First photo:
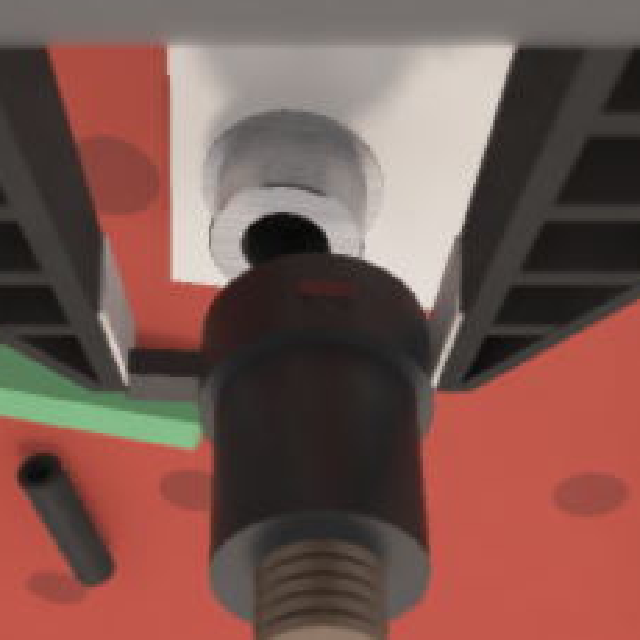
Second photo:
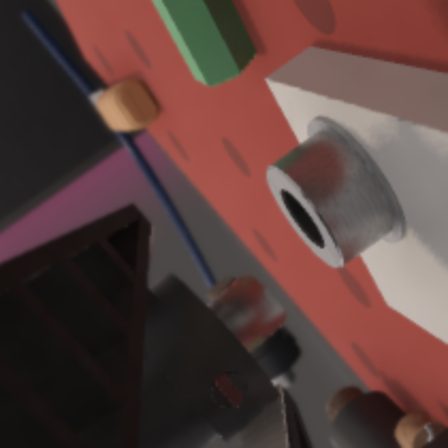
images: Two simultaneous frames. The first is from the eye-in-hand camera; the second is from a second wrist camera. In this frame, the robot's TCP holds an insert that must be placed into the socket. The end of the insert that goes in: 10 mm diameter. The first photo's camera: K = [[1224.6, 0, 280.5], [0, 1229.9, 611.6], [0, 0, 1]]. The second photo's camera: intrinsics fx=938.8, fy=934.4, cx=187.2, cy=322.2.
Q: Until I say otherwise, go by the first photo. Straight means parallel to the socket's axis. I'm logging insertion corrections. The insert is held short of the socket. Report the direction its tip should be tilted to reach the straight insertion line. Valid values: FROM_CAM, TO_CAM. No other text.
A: TO_CAM

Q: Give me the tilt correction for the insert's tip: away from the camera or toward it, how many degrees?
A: Toward the camera, 3.0°

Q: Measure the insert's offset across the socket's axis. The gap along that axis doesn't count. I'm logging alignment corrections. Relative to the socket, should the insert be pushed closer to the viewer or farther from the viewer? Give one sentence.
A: It should be pushed farther from the viewer.

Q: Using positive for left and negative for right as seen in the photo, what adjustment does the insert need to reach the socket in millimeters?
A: +3.9 mm

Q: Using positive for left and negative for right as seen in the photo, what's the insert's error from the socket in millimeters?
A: -3.9 mm

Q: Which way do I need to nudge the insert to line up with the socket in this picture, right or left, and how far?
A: Left, 3.9 mm

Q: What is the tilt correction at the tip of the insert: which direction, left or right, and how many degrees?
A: Right, 4.7°
